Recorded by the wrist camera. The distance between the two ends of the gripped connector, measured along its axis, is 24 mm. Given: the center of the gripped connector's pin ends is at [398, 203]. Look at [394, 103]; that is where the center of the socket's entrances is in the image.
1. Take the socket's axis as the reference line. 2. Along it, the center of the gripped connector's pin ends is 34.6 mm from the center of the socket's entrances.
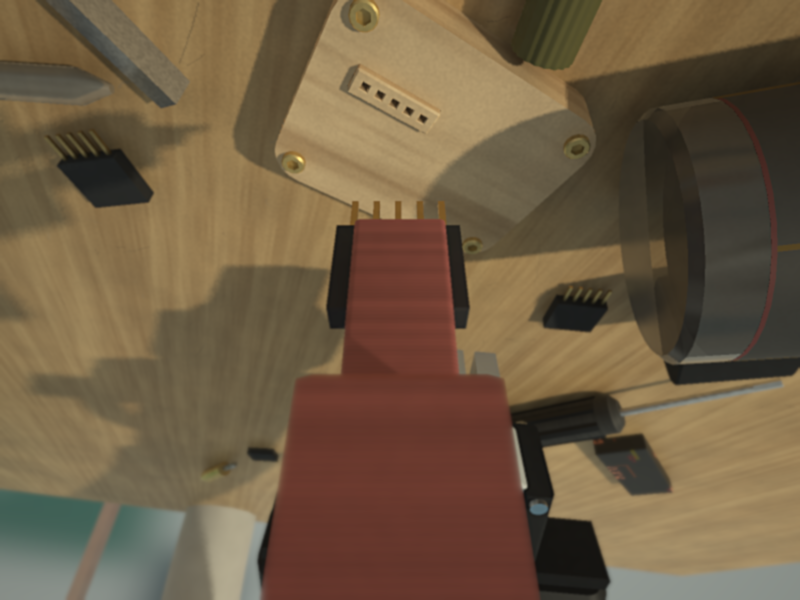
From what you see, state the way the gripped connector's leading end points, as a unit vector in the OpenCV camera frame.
[0.00, -0.77, 0.64]
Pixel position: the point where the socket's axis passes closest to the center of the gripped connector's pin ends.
[380, 218]
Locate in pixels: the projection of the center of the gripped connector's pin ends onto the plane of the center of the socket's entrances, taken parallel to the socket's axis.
[409, 89]
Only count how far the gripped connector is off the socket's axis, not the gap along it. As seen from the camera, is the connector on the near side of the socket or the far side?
near
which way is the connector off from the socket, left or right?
right
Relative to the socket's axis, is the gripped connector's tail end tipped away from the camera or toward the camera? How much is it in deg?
toward, 4°
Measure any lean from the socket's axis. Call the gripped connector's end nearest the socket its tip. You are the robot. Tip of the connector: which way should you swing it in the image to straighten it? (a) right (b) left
a
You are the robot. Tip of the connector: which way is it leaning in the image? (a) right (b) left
b
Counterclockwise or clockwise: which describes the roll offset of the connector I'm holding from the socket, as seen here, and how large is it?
Counterclockwise, 30°.
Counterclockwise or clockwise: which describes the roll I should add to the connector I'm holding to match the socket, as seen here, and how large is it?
Clockwise, 30°.
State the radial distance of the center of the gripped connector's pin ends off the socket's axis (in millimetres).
5 mm
